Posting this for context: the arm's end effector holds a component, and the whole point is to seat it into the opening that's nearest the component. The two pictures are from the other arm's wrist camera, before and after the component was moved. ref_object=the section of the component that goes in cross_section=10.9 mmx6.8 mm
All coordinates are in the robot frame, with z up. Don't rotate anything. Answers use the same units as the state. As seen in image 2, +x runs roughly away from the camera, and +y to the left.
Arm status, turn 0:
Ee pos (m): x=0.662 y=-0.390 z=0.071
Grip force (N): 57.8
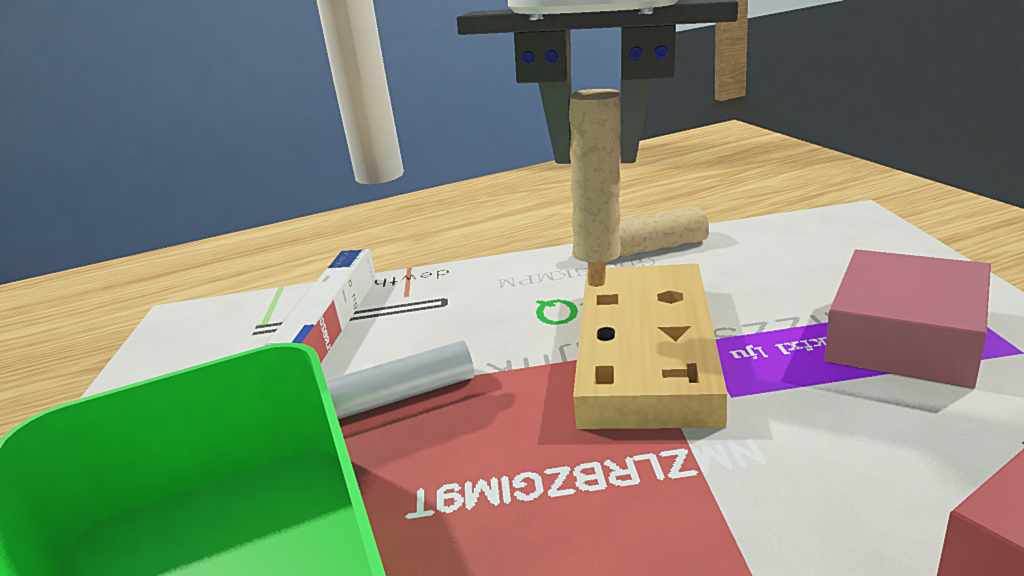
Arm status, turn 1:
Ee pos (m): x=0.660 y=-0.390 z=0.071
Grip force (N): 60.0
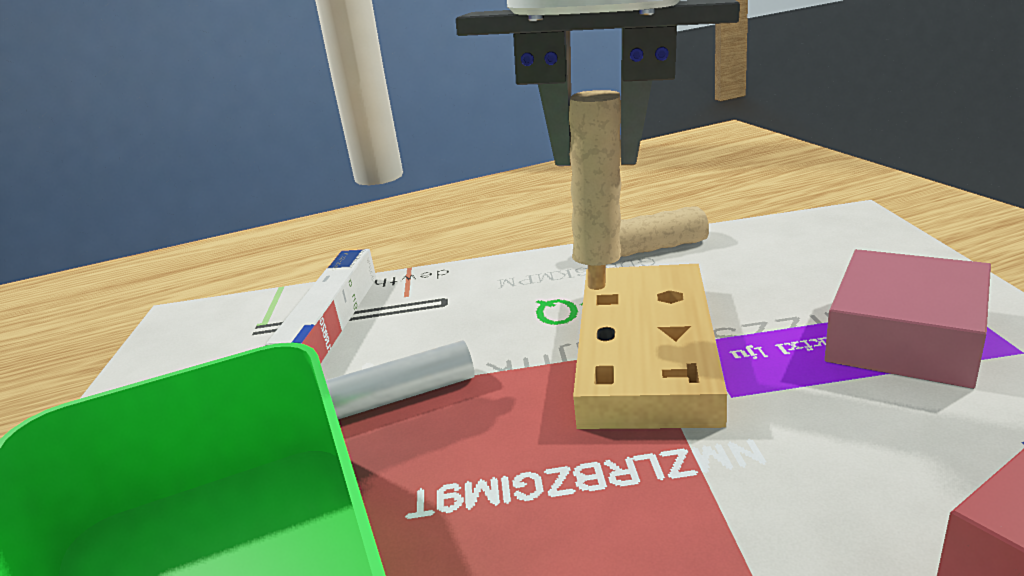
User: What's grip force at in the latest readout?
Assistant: 60.0 N

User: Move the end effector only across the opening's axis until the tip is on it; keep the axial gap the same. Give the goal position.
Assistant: x=0.665 y=-0.392 z=0.071

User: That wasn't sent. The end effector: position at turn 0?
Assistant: x=0.662 y=-0.390 z=0.071
